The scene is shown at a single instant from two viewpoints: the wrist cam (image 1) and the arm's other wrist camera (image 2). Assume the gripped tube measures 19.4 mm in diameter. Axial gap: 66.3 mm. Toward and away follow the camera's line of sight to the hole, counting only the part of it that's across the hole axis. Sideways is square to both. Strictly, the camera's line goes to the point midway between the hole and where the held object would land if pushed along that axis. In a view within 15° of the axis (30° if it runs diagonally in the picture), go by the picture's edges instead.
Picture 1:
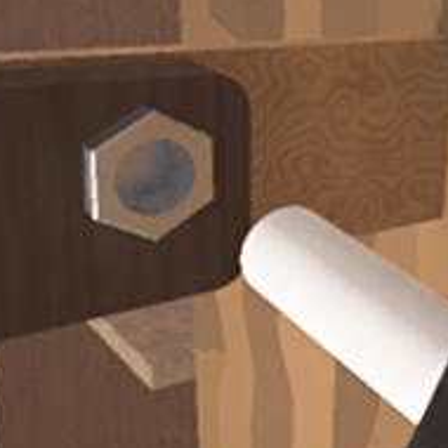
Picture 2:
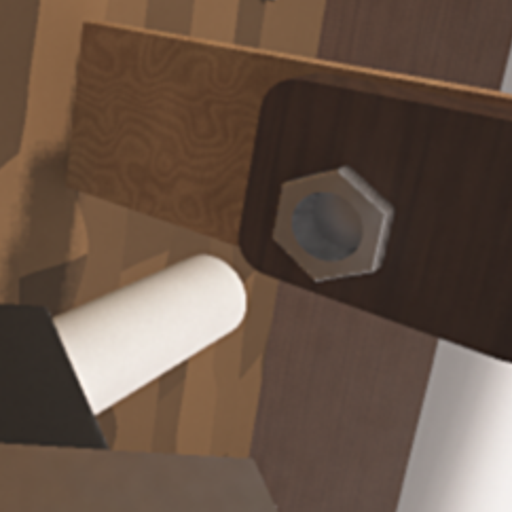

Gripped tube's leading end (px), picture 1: (285, 250)
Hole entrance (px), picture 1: (156, 177)
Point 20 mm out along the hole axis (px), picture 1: (186, 199)
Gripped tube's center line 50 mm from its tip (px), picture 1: (424, 353)
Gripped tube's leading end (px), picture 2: (207, 294)
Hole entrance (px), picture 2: (326, 226)
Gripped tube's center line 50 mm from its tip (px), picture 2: (81, 361)
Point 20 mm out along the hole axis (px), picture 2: (298, 242)
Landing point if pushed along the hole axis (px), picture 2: (316, 232)
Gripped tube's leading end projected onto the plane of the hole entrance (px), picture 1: (165, 166)

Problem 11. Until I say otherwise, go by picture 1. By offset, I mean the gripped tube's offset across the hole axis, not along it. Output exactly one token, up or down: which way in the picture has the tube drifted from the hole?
up

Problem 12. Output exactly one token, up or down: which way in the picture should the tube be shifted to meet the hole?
down

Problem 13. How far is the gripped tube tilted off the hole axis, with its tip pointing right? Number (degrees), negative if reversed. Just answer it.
0.0

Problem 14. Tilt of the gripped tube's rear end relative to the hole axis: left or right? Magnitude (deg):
0.0 degrees
